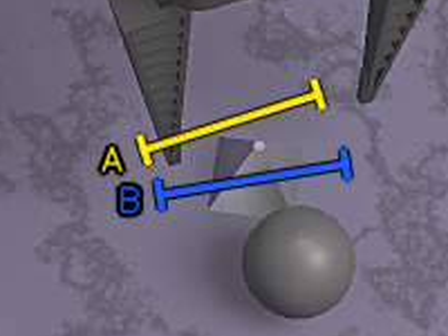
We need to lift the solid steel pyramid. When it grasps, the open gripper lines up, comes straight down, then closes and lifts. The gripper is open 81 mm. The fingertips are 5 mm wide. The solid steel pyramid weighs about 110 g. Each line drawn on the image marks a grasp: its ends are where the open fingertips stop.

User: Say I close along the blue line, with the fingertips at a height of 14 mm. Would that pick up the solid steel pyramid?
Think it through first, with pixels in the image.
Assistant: Open fingertips: (159, 194) and (345, 164)
Way in: clear.
The fingers overlap it by 9 mm from their tips.
They meet a corner or a slope.
That's too steep for friction to hold.
Answer: No
